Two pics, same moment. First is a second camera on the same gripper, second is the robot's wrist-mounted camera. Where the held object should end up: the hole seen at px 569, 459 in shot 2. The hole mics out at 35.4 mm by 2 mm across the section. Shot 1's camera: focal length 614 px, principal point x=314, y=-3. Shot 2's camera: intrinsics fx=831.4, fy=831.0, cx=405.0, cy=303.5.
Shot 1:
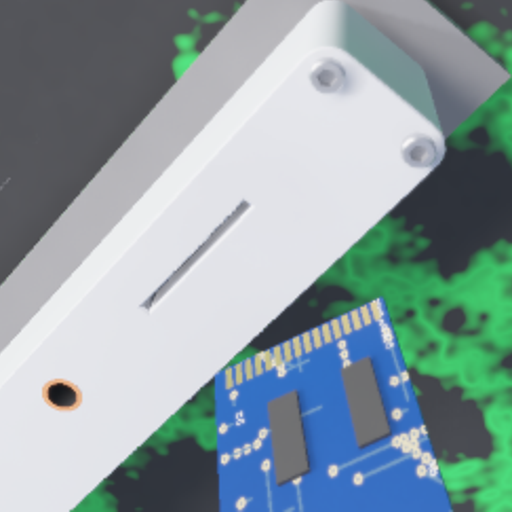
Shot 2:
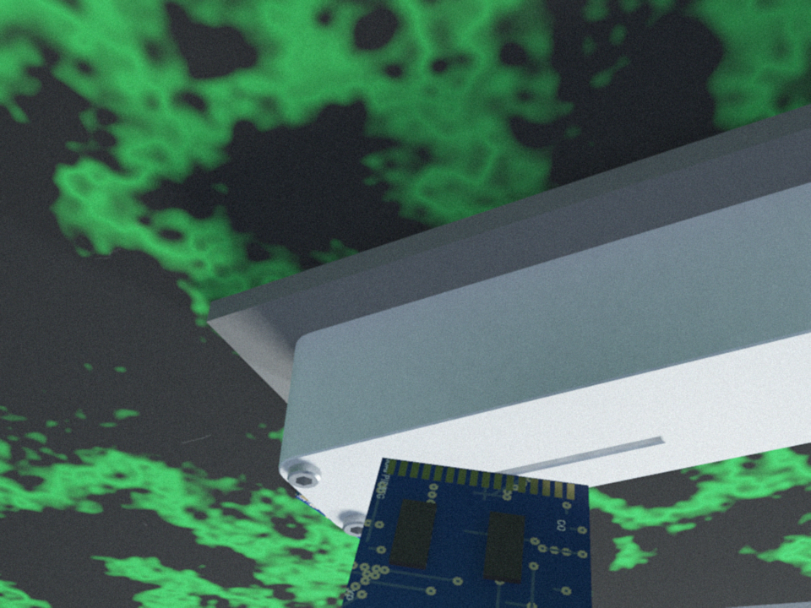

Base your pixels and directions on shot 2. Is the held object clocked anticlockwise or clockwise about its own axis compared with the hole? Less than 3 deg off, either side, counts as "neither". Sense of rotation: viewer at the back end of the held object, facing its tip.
clockwise
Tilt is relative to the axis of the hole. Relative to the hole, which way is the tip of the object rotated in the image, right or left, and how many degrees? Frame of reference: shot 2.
Right, 6 degrees
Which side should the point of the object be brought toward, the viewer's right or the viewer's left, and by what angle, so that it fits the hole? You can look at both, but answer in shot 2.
The viewer's left, 6°
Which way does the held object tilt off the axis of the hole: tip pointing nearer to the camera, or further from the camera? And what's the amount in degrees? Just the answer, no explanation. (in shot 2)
17 deg further
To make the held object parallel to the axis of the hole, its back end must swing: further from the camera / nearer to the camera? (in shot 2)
further
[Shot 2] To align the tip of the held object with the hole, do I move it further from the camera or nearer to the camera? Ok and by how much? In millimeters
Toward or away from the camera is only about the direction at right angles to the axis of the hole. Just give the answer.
17.8 mm further
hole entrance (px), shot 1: x=194, y=258
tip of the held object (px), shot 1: x=299, y=337
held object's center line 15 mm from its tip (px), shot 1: x=314, y=420
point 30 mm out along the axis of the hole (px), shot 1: x=149, y=387
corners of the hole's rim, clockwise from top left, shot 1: x=244, y=201, x=251, y=207, x=148, y=312, x=141, y=307
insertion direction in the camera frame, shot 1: [0.06, -0.27, 0.96]
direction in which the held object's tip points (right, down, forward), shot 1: [-0.19, -0.44, 0.88]
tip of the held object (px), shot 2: x=483, y=473
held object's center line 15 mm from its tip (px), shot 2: x=475, y=541
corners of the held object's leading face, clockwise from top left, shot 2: x=382, y=456, x=588, y=484, x=587, y=491, x=382, y=463
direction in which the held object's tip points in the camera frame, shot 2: [0.16, -0.53, 0.83]
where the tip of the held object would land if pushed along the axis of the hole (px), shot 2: x=480, y=413
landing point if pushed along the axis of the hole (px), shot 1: x=304, y=289
